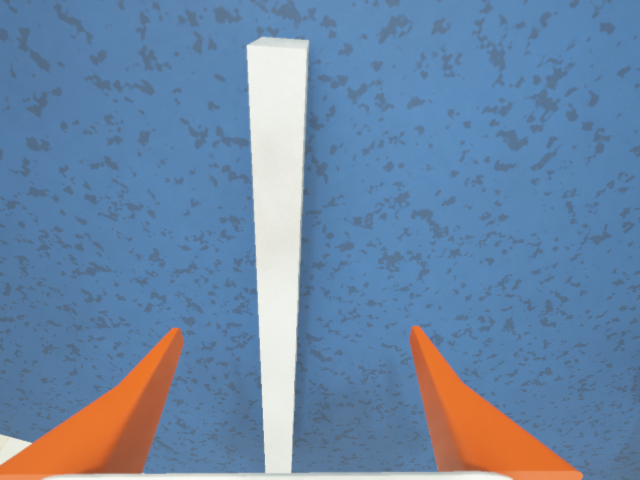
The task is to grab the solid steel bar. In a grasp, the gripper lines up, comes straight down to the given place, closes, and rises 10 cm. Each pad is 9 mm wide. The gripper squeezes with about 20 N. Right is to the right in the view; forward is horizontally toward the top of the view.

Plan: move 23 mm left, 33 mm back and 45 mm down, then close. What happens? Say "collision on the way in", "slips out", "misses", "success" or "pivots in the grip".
success

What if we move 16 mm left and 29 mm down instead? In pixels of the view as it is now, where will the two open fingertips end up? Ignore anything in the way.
(166, 284) and (360, 282)

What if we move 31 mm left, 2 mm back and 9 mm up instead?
(90, 357) and (328, 355)

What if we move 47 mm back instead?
(204, 406) and (396, 405)

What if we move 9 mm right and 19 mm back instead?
(214, 366) and (426, 364)
